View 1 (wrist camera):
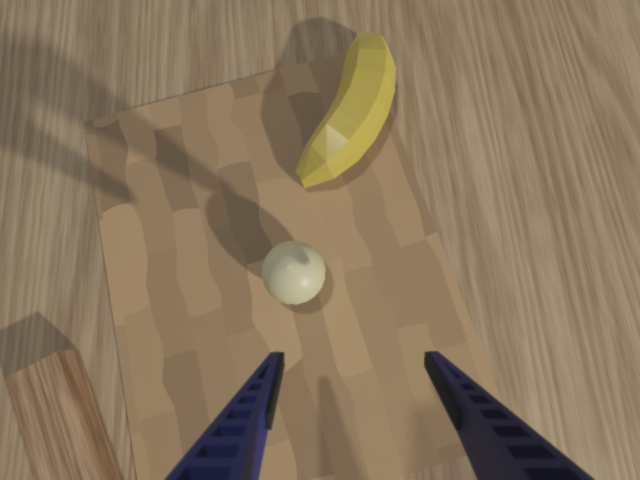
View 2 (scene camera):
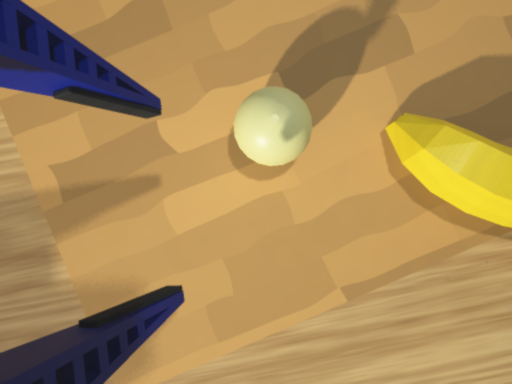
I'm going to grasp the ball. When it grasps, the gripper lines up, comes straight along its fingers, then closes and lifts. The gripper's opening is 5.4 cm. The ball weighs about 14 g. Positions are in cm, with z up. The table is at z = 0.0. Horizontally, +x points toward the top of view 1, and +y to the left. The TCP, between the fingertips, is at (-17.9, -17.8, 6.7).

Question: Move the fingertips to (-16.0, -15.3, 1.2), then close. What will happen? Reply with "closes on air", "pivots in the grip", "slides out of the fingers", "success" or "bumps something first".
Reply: closes on air

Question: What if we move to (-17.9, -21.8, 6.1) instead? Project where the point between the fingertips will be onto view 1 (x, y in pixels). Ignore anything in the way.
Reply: (453, 357)

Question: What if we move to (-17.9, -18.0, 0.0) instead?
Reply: (349, 345)
